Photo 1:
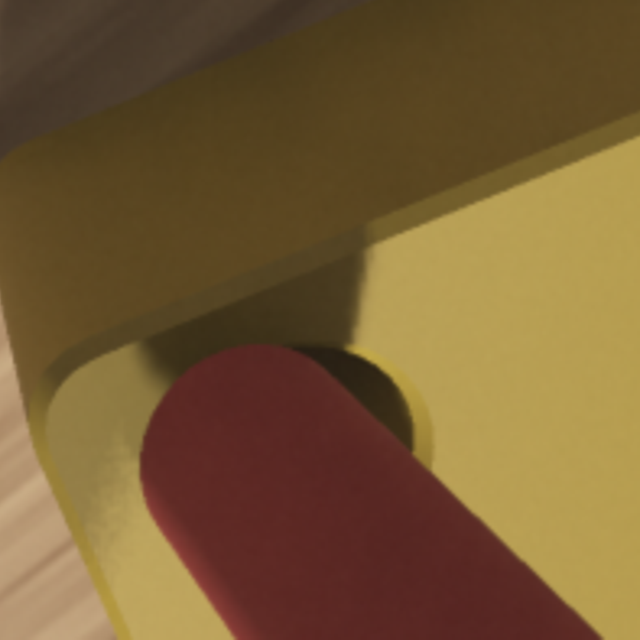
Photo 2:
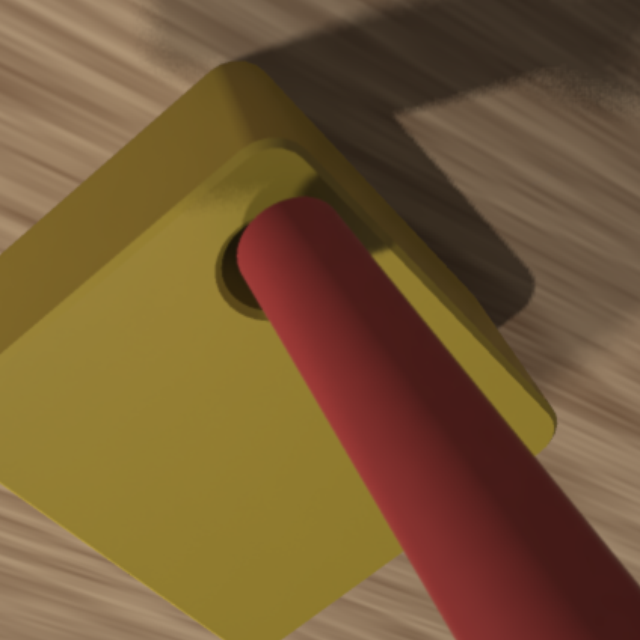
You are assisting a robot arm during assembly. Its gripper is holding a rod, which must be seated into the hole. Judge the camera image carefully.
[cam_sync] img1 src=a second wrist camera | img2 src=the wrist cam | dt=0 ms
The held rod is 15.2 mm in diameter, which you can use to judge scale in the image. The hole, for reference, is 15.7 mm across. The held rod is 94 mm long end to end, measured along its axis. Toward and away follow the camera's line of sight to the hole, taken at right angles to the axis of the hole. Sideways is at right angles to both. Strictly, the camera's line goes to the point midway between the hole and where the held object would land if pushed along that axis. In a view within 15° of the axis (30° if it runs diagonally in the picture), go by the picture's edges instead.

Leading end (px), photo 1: [248, 455]
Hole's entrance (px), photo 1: [307, 457]
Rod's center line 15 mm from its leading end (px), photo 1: [340, 563]
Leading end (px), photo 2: [290, 245]
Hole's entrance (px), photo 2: [278, 267]
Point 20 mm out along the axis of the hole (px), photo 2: [310, 356]
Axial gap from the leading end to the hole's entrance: 3.5 mm
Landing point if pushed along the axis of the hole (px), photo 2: [285, 232]
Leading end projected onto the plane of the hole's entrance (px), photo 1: [237, 426]
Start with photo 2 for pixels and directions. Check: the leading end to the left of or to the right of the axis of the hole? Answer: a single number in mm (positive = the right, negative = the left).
2.7
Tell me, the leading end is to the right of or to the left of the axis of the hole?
Right
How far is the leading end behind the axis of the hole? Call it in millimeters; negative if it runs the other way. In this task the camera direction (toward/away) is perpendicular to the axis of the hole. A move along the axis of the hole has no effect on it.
-4.9
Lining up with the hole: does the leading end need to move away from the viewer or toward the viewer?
Away
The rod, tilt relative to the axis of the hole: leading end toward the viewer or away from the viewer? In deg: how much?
8 degrees toward
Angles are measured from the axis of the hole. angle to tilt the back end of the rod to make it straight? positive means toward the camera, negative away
+8°
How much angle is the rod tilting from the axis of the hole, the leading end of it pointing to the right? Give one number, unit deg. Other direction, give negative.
-8
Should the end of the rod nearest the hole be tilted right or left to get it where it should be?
right
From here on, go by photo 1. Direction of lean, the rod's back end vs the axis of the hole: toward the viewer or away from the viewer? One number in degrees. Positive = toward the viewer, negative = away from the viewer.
5
